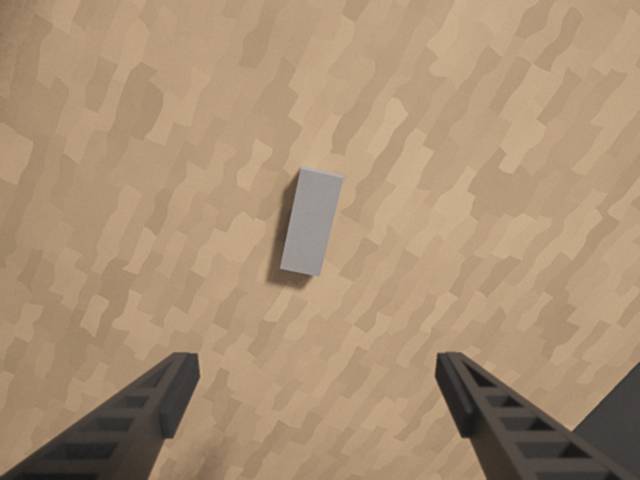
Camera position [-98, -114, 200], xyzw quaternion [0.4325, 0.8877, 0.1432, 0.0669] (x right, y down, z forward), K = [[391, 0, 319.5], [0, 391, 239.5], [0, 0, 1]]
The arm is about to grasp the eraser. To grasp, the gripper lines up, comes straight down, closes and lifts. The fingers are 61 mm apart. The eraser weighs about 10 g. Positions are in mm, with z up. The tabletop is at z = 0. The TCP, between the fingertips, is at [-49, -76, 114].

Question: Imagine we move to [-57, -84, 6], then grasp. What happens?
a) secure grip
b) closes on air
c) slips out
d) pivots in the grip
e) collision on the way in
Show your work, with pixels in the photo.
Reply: Open fingertips: [256, 216] and [375, 216]
Their height above the table: 6 mm
Way in: clear.
The fingers overlap it by 5 mm from their tips.
Width at the pads: 23 mm
Once gripped, the pads press on it about 10° from head-on.
Weight: about 10 g
Center of mass: [310, 221], 3 mm horizontally from the middle of where it's gripped
The pads can hold that.
Answer: a

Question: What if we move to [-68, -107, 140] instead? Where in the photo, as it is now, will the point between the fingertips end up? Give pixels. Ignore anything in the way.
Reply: [242, 286]

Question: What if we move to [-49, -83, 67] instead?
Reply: [301, 276]

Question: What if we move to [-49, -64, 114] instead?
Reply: [354, 389]

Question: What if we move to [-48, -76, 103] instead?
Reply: [317, 341]
